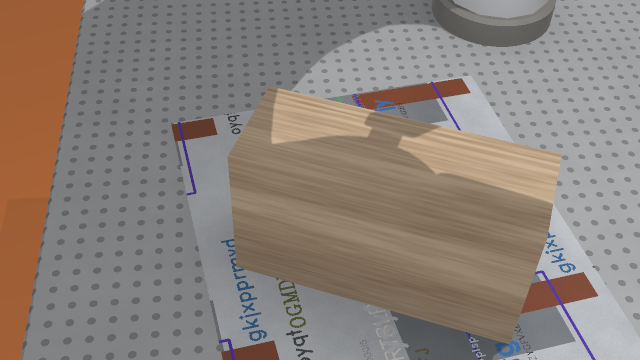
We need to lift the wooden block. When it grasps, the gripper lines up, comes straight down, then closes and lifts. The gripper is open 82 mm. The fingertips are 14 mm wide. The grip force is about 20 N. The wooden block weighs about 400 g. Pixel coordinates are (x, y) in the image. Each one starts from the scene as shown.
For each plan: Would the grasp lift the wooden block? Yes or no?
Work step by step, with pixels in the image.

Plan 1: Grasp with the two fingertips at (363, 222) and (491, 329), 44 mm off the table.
Way in: a finger hits the wooden block at (357, 174).
Answer: No

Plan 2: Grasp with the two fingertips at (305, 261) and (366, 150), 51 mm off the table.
Way in: clear.
The fingers overlap it by 32 mm from their tips.
Width at the pads: 56 mm
Once gripped, the pads press on it about 5° from head-on.
Weight: about 400 g
Center of mass: (388, 214), 24 mm horizontally from the middle of where it's gripped
The pads can hold that.
Answer: Yes
